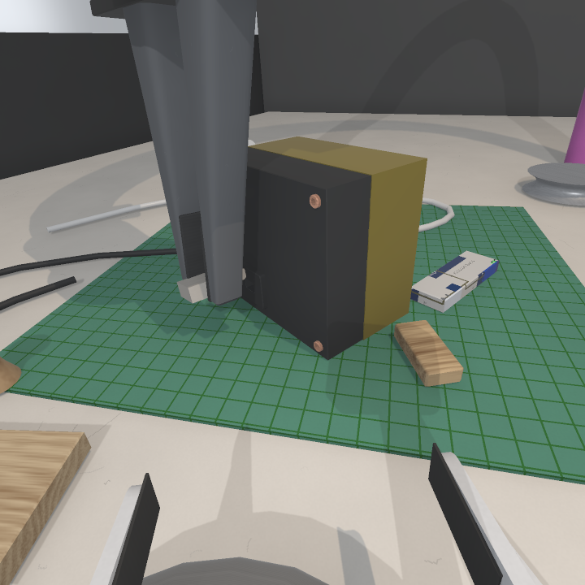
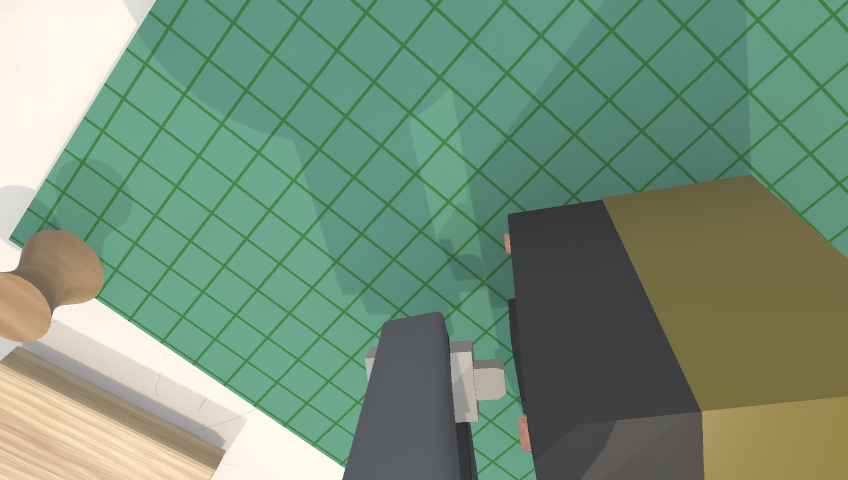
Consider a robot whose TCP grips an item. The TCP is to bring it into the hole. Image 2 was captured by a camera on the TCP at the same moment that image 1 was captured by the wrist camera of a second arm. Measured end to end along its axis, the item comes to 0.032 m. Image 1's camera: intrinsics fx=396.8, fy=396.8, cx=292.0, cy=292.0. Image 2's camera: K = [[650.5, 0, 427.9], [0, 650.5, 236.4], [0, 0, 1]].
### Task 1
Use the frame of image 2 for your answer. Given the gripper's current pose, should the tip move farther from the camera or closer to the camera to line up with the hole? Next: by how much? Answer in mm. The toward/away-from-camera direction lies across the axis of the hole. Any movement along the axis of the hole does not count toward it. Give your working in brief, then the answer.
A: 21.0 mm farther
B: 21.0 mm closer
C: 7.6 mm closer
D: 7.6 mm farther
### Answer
Image 2: tip at x=504, y=378, hole at x=515, y=355
Image 1: tip at x=242, y=272, hole at x=249, y=285
Let g be the gap along the axis, d the offset away from image 2's camera, and s the offset downward in image 2
s ≈ 5.0 mm
In image 2 it looks 3.2 mm out along the axis: 1.0 g - 0.04 d = 3.2
In image 1 it looks -7.8 mm across the axis (down is positive): 1.0 d - 0.04 s = -7.8
Solving: g = 2.9 mm, d = -7.6 mm
=> D
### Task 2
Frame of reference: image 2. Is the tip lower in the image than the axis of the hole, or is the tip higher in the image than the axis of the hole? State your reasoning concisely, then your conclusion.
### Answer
Tip at x=504, y=378, hole at x=515, y=355
Gap along the axis ≈ 2.9 mm
Pushed straight in, it lands at x=517, y=376
Its miss has a component of 21.4 px down in the image
Scale that way ≈ 4.27 px/mm
Offset = 21.4 / 4.27 = 5.0 mm
=> lower
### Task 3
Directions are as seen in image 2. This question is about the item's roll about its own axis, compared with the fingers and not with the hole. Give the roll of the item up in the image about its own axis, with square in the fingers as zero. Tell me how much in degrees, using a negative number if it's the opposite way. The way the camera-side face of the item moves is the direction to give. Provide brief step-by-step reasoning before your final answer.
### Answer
Across its tip, its midline runs from x=503, y=366 to x=505, y=389
Square in the fingers, that would run from x=503, y=368 to x=505, y=388
So it's rolled about 14° up in the image
=> 14
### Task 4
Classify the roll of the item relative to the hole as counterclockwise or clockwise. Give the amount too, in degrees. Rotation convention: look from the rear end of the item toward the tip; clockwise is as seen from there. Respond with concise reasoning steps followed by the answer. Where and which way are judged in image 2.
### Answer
Across its tip, its midline runs from x=503, y=366 to x=505, y=389
Matched to the hole, that would run from x=503, y=368 to x=505, y=388
So it's rolled about 14° counterclockwise
=> counterclockwise, 14°
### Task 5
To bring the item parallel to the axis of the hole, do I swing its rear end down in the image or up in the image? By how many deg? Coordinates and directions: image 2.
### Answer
down, 3°
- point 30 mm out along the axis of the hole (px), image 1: x=198, y=306
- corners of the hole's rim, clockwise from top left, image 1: x=245, y=278, x=253, y=283, x=254, y=293, x=246, y=287
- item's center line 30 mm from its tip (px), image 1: x=187, y=291
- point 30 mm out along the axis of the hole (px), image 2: x=397, y=369
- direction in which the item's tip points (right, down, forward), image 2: [0.99, -0.09, -0.12]
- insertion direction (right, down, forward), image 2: [0.98, -0.15, -0.15]
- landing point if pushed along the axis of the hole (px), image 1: x=247, y=270
